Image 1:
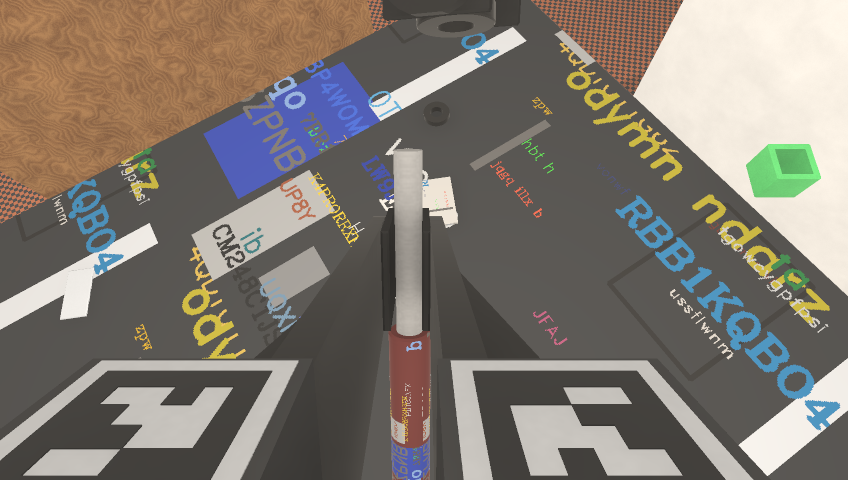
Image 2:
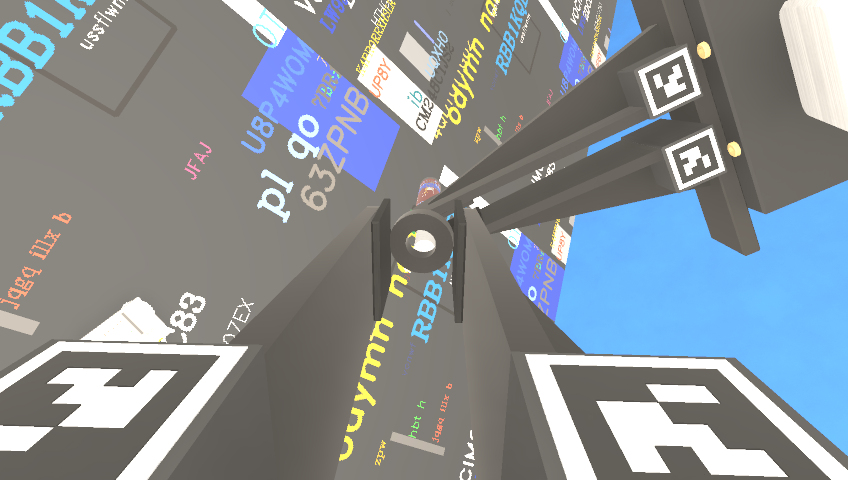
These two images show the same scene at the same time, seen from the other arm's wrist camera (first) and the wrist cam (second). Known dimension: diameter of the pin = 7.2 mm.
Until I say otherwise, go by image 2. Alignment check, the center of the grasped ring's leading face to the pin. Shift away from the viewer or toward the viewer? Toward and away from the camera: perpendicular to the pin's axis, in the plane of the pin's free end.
Away
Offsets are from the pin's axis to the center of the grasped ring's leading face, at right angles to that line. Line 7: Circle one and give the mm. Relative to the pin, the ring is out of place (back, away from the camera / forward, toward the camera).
Forward, toward the camera, 12 mm
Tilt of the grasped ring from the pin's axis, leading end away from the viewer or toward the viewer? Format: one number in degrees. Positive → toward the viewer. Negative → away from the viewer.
+6.0
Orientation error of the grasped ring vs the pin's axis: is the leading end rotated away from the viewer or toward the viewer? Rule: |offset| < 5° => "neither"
Toward
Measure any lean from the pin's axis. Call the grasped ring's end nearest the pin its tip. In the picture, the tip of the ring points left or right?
right
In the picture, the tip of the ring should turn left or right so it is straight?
left
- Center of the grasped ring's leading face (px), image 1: (455, 26)
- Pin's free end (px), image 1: (407, 150)
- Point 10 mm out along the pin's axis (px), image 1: (407, 107)
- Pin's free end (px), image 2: (424, 250)
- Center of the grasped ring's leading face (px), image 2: (422, 238)
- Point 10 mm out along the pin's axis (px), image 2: (423, 260)
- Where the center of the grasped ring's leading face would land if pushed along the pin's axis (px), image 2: (425, 214)
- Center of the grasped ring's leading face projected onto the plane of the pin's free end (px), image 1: (453, 152)
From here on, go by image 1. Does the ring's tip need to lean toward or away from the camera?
It needs to lean away from the camera.
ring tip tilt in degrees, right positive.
2.2
